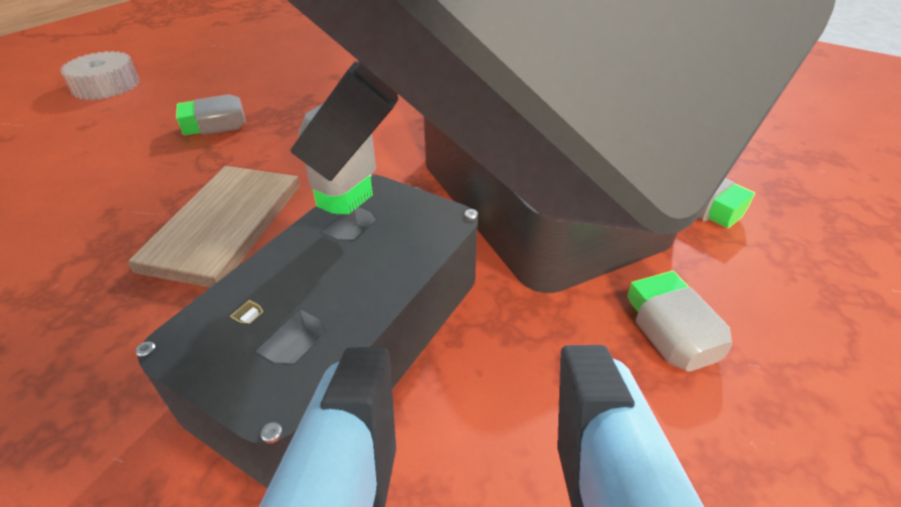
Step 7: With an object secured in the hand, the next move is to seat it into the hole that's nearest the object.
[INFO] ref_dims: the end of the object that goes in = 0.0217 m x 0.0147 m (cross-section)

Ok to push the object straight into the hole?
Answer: Yes. It's lined up and straight, so guide it straight in.

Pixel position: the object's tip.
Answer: [347, 199]

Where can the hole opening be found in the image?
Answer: [351, 223]

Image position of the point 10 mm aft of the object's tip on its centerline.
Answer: [344, 179]

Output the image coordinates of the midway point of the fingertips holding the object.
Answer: [333, 135]

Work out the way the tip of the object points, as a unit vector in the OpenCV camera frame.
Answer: [0.01, 0.74, 0.67]

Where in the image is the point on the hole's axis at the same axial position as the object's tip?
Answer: [347, 198]

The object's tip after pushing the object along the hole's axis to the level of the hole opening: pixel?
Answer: [351, 223]
